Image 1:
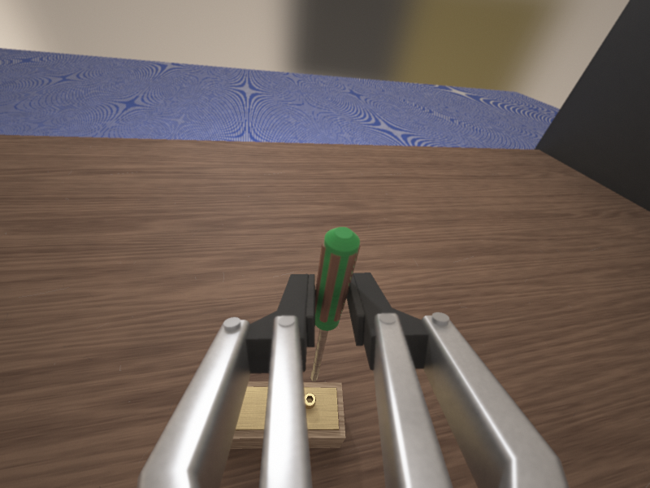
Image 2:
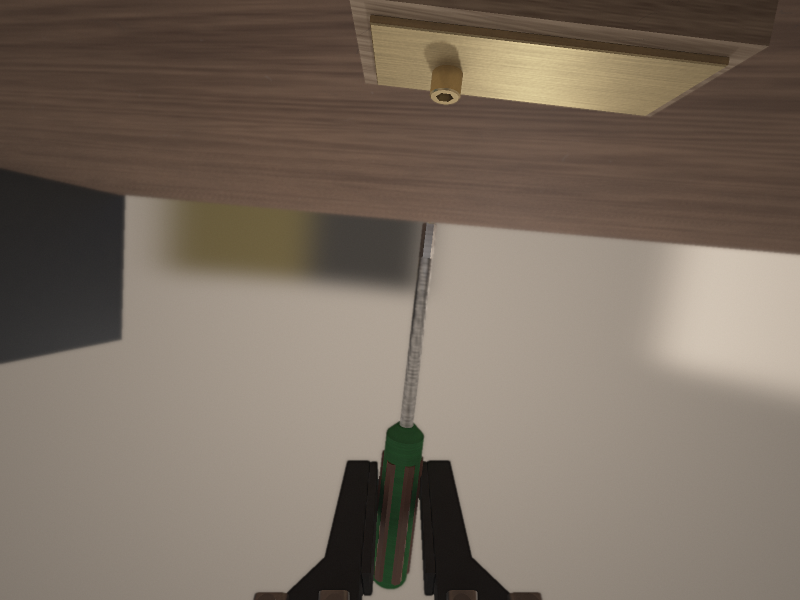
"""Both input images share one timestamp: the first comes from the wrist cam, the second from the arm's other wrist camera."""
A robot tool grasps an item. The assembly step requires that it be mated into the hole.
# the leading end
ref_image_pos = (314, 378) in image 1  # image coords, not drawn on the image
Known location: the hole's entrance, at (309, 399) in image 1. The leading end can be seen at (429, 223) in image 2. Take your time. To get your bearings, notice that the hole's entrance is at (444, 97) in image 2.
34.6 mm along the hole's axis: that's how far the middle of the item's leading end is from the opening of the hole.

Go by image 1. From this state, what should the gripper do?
It's lined up and straight, so slide it straight in.
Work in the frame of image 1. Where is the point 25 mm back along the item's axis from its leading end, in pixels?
(317, 359)
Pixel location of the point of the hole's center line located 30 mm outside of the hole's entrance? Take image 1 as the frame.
(313, 381)
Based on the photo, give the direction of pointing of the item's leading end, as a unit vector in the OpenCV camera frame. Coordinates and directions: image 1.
[-0.11, 0.74, 0.66]
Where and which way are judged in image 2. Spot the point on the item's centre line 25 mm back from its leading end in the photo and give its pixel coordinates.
(419, 308)
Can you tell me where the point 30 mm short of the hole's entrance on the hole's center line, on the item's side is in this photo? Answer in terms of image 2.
(431, 207)
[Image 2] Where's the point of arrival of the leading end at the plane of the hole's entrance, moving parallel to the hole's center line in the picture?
(444, 97)
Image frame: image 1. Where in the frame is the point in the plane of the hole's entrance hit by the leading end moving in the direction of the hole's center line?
(309, 399)
